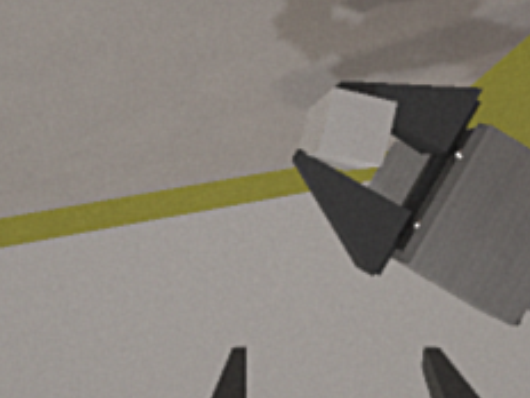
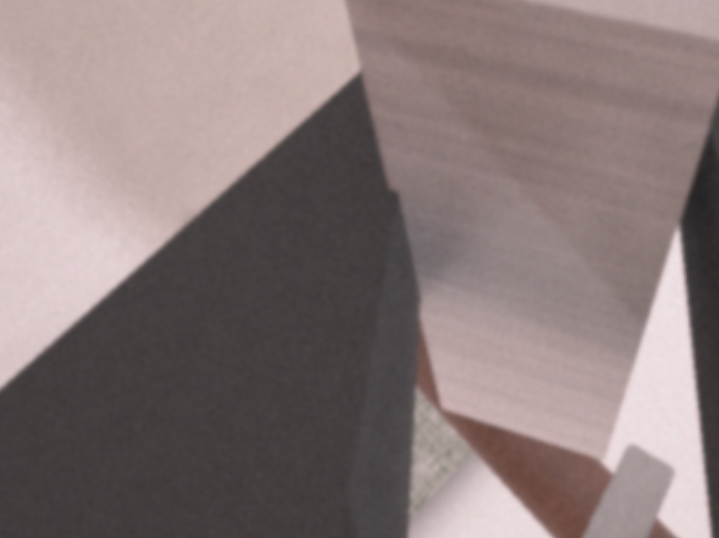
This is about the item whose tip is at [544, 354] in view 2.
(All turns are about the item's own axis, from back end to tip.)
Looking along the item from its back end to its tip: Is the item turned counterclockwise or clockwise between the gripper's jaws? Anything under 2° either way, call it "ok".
clockwise
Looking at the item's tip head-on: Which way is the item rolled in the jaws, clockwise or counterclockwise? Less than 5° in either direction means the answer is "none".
counterclockwise
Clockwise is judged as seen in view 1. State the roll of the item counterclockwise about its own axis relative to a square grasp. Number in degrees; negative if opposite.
17
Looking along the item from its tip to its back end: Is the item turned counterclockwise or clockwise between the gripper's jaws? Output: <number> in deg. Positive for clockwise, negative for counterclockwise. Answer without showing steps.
-17
